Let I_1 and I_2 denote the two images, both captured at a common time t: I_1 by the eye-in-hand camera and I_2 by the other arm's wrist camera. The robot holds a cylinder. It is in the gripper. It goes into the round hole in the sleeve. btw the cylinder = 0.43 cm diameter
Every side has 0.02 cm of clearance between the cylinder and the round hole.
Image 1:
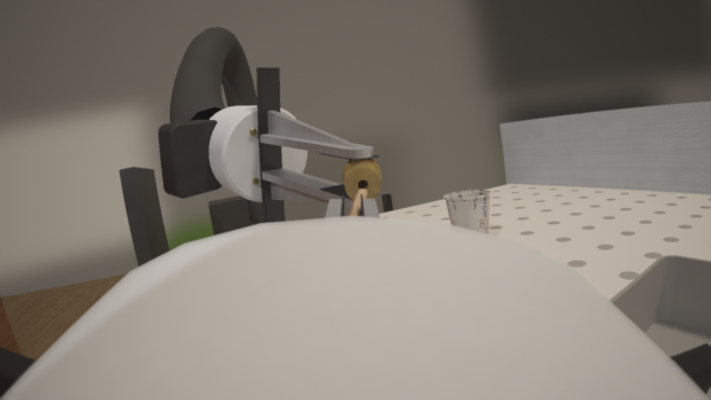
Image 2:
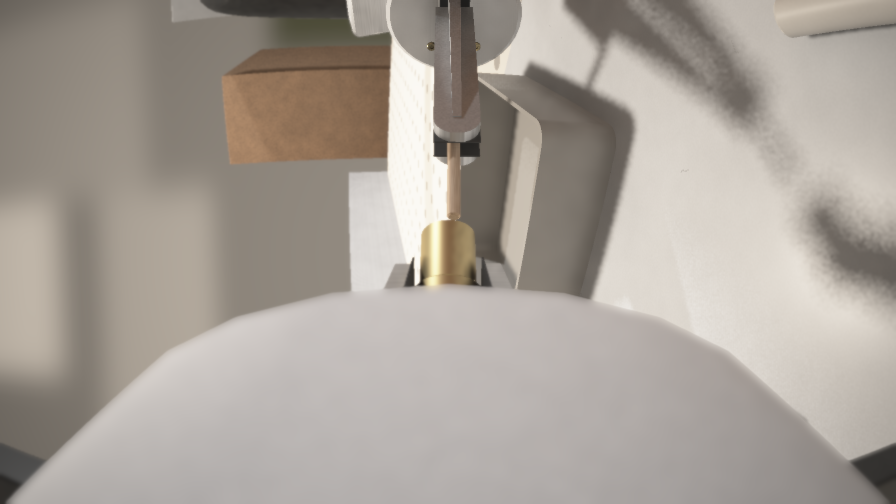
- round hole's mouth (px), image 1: (362, 185)
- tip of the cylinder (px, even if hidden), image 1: (362, 193)
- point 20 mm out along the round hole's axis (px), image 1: (364, 197)
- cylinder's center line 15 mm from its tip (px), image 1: (359, 203)
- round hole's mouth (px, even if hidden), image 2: (448, 236)
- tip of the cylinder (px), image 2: (453, 217)
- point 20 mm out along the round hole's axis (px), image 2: (448, 186)
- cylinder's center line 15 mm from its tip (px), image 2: (453, 178)
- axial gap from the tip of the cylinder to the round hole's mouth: 7.0 mm
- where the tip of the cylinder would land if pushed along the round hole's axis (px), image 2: (453, 236)
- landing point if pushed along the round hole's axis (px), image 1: (362, 189)

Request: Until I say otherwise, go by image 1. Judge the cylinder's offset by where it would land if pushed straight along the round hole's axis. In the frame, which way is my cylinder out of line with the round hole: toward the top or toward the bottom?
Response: bottom

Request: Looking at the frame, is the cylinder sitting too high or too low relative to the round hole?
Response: Too low

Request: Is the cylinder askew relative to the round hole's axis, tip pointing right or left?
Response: right

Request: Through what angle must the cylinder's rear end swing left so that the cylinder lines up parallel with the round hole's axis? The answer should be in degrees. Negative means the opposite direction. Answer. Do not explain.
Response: -7.2

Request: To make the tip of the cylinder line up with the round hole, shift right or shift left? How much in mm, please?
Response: right, 0.3 mm

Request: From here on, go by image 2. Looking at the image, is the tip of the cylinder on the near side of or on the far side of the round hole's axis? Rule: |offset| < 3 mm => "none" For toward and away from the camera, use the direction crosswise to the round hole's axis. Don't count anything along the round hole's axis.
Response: none

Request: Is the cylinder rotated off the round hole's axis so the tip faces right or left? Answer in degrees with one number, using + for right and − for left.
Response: -0.7
